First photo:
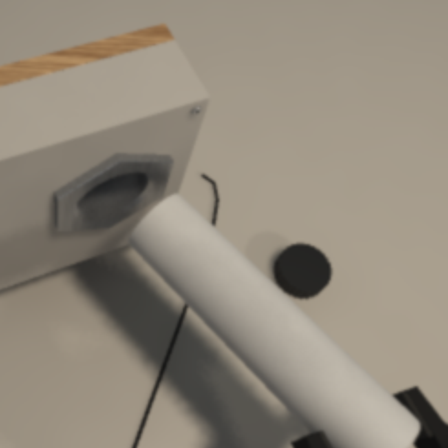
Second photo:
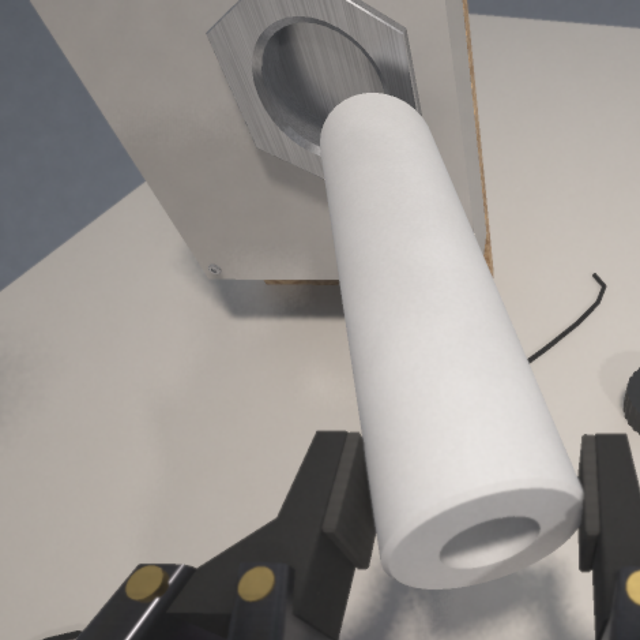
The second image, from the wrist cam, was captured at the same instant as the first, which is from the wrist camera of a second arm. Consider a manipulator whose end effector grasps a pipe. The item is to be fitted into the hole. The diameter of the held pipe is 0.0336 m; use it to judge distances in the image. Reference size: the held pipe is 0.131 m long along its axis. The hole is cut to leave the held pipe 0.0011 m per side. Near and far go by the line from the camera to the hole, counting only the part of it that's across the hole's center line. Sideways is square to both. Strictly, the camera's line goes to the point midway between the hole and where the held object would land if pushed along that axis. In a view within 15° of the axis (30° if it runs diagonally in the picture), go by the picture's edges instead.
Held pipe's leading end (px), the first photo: [155, 219]
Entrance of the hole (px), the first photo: [114, 198]
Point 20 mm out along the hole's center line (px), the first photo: [132, 235]
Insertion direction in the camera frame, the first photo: [-0.37, -0.80, 0.47]
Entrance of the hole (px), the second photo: [323, 95]
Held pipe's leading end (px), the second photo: [379, 153]
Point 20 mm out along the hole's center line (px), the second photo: [304, 127]
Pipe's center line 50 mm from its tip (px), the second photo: [407, 248]
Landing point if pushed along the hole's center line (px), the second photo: [387, 134]
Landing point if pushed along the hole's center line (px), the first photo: [144, 198]

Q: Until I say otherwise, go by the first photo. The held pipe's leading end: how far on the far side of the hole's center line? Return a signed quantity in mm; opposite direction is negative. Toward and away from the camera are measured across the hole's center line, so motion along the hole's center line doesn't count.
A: 15.6

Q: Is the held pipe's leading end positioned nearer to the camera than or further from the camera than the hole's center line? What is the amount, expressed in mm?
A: Further, 15.6 mm

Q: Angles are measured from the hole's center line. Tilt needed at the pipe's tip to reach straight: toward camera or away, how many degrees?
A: Away, 6°

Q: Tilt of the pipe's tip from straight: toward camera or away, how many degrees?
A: Toward, 6°

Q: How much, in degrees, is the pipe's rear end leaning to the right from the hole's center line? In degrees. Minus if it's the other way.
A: 18
